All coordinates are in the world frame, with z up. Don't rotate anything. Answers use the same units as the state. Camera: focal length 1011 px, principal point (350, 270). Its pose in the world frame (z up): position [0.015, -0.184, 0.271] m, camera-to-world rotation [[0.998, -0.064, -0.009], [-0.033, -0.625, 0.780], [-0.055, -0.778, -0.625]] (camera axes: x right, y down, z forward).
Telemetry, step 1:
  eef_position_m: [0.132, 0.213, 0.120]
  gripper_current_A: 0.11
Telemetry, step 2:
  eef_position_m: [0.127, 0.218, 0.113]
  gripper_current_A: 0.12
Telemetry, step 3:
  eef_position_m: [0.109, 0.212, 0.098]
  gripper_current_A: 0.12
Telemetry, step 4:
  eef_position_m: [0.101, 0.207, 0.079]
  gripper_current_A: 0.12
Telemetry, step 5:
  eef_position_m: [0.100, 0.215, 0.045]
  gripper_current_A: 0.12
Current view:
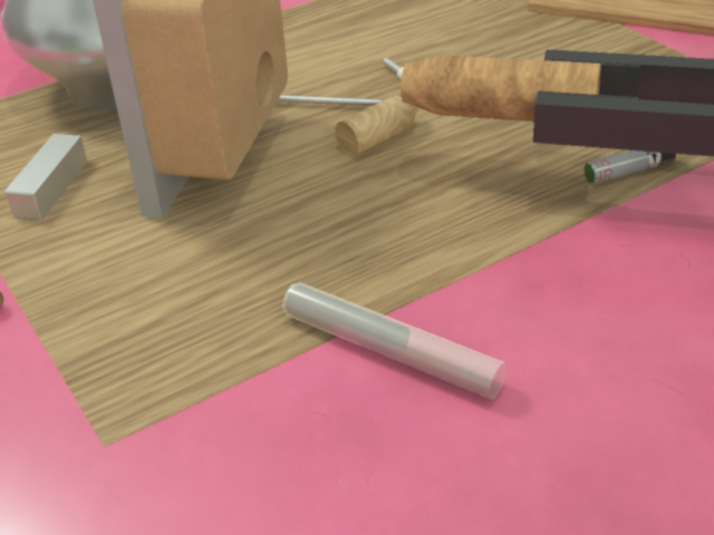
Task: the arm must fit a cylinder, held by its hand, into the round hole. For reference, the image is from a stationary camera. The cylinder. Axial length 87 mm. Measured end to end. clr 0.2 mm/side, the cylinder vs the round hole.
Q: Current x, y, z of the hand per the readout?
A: [0.100, 0.215, 0.045]
